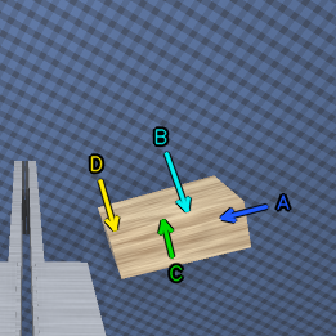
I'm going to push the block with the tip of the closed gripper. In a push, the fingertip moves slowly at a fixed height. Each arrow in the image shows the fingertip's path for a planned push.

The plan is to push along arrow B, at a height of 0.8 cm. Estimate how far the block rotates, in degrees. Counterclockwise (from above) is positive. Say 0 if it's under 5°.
-30
